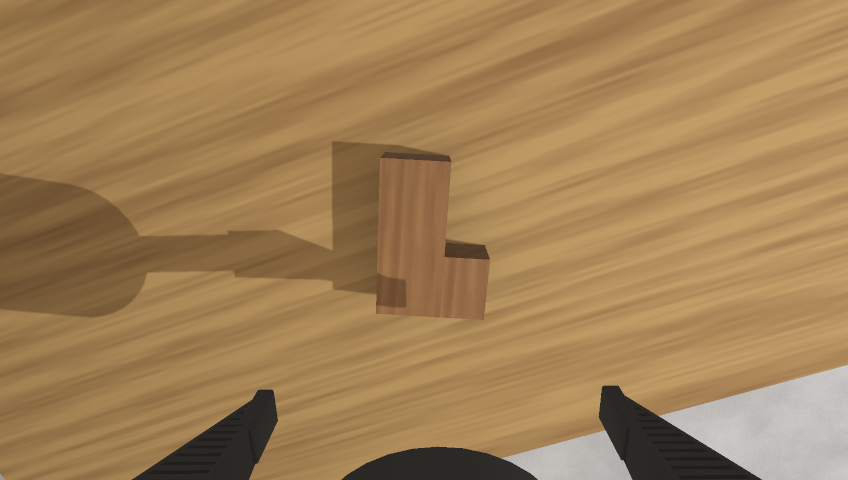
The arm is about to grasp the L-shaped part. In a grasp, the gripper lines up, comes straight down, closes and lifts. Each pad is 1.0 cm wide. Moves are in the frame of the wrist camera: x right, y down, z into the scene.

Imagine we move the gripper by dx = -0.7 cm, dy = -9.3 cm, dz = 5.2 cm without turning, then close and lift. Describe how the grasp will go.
It's held firmly, and lifts cleanly.

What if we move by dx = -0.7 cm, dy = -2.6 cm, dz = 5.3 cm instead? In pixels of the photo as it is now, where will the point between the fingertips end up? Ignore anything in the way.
(418, 303)

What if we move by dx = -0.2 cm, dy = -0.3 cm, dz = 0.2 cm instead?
(429, 394)

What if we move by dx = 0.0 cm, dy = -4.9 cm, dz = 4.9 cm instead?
(433, 252)

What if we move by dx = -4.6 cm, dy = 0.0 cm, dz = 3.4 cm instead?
(323, 373)
